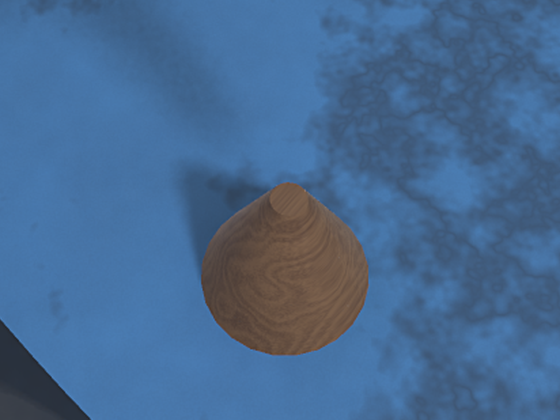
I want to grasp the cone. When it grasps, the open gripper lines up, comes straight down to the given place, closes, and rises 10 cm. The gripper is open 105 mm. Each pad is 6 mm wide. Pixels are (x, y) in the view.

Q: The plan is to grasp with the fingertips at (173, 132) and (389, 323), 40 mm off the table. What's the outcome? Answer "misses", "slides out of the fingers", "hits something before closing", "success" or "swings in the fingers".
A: success
